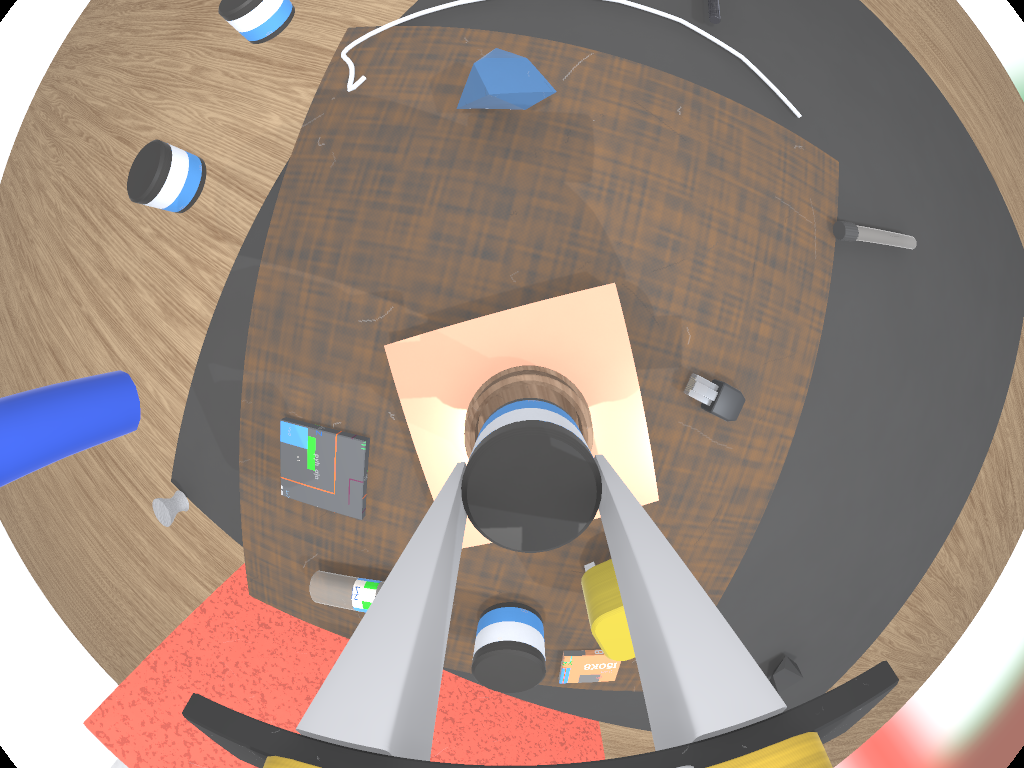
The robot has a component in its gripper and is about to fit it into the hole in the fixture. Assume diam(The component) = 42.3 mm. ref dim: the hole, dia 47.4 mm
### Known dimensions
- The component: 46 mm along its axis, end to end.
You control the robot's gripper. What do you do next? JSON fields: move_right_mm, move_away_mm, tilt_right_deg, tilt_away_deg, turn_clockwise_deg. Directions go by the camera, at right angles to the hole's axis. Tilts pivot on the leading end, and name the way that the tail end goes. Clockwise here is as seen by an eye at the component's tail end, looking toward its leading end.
{"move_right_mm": -0.2, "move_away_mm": -0.3, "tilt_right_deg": 0, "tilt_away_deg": 0, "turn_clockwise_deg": 0}
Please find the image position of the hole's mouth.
(528, 439)
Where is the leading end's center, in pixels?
(529, 448)
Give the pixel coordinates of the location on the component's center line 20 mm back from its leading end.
(530, 465)
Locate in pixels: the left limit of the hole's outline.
(474, 442)
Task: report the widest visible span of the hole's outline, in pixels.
109 px
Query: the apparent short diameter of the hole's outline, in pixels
104 px
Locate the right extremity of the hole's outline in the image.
(583, 436)
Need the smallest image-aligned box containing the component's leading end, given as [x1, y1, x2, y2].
[482, 402, 576, 490]
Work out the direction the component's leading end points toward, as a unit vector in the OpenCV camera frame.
[0.03, -0.16, 0.99]
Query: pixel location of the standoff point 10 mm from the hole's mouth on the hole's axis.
(529, 446)
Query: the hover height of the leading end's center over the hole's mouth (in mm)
11.0 mm
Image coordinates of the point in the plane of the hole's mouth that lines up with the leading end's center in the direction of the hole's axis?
(529, 440)
